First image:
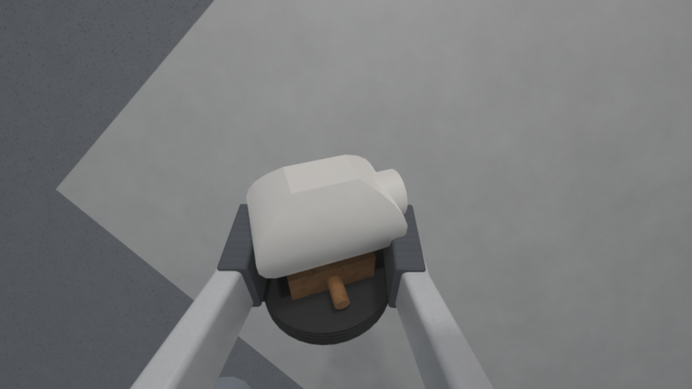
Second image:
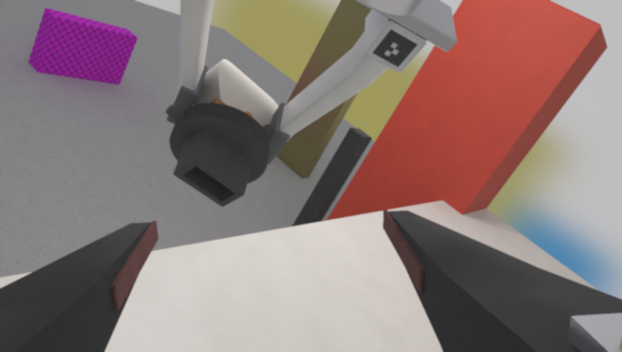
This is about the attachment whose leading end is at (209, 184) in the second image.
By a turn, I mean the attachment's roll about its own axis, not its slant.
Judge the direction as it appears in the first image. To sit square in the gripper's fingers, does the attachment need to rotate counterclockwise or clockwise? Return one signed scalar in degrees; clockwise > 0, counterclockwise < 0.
+19
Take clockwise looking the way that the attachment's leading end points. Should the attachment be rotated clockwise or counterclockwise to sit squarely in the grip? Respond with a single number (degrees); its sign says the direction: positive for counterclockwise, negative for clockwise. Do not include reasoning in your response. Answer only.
-19
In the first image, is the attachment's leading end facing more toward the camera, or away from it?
away
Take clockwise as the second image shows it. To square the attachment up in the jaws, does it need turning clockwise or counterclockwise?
counterclockwise
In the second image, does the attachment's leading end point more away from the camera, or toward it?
toward
